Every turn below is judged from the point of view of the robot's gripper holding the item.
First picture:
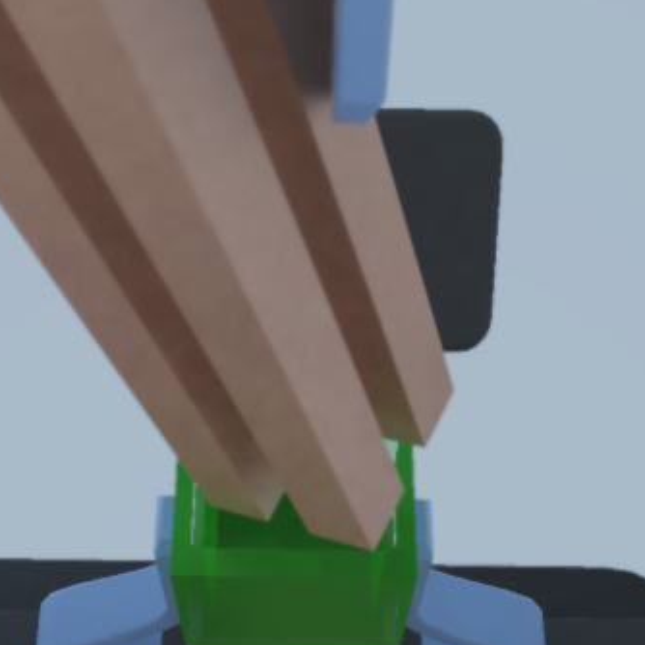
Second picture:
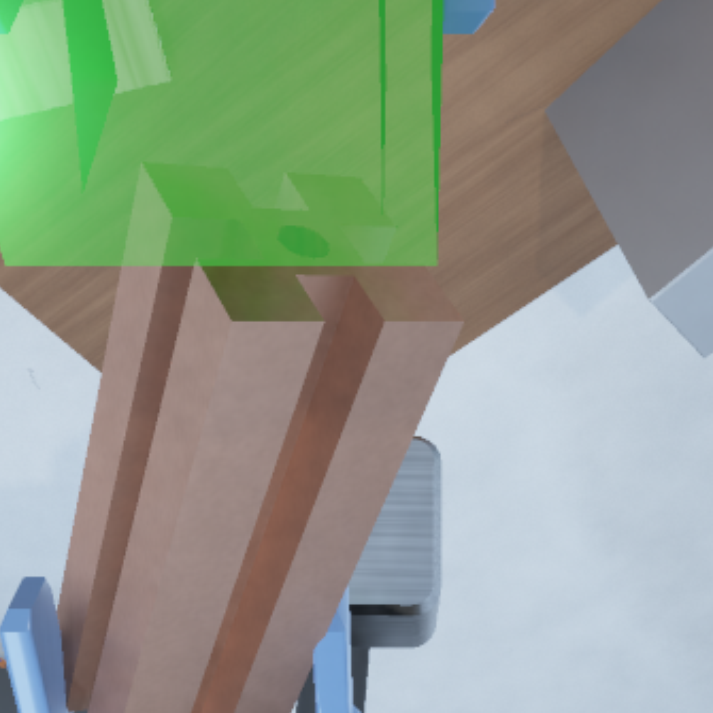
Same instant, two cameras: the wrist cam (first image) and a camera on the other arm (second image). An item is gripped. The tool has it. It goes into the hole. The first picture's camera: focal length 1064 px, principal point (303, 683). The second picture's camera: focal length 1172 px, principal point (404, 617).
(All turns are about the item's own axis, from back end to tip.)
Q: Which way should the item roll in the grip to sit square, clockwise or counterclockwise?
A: counterclockwise

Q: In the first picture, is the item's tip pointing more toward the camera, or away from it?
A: away

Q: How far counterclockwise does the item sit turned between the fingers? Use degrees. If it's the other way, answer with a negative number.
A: -27.0
